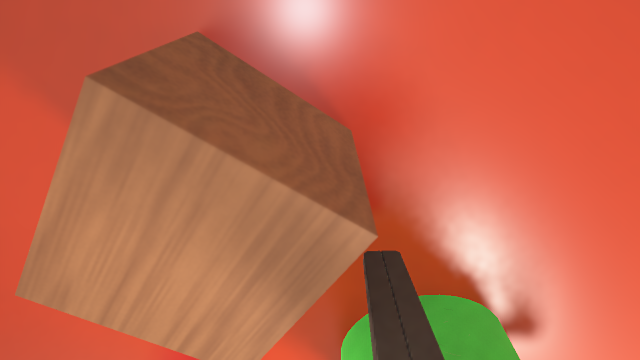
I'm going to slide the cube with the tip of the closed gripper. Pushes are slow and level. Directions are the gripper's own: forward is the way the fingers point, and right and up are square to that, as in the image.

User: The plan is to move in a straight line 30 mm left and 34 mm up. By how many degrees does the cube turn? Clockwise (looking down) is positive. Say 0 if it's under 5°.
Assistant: -13

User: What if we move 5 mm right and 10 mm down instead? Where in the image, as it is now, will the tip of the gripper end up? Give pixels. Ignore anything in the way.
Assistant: (391, 273)

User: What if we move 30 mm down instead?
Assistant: (376, 308)
